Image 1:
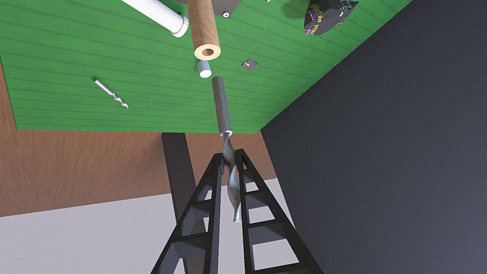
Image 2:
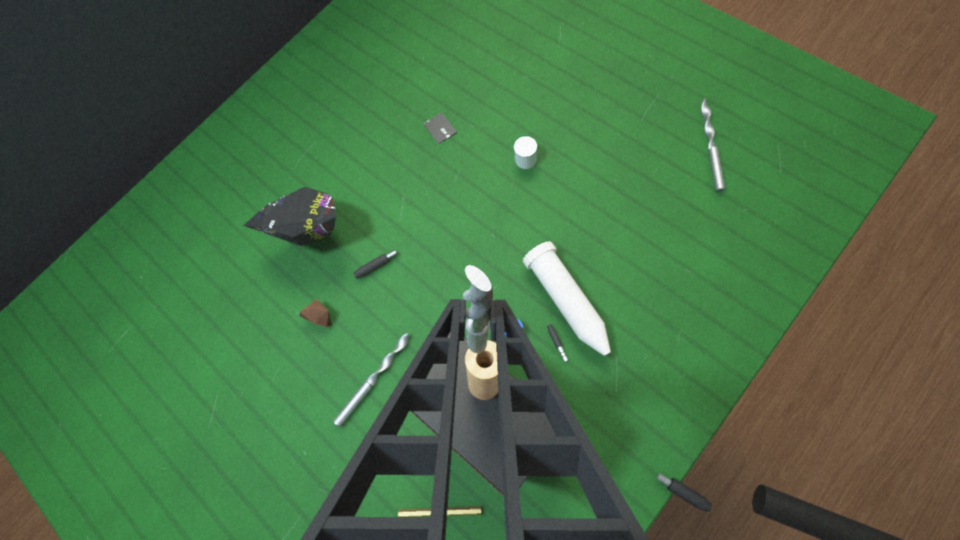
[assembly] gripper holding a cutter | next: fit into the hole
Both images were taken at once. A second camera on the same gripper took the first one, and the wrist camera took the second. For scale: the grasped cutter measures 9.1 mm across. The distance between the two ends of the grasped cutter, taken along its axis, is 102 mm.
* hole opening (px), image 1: (207, 52)
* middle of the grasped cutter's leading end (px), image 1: (217, 78)
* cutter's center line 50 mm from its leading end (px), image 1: (226, 140)
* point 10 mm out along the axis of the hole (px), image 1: (209, 64)
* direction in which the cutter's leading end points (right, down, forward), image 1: [-0.17, -0.91, 0.37]
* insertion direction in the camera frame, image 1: [-0.19, -0.95, 0.26]
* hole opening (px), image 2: (484, 359)
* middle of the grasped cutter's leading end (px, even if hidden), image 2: (477, 344)
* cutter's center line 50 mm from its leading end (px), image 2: (477, 320)
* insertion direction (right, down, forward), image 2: [0.00, 0.43, 0.90]
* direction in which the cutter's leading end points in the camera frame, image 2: [-0.01, 0.32, 0.95]
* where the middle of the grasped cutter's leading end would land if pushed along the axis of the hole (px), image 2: (477, 357)
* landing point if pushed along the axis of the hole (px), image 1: (212, 52)

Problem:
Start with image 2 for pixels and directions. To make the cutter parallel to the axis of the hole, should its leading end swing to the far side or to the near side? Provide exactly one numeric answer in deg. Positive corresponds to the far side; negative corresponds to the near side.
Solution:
-7

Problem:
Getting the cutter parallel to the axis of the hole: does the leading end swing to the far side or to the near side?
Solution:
near side

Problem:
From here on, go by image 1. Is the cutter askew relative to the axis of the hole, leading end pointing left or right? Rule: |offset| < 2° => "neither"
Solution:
neither
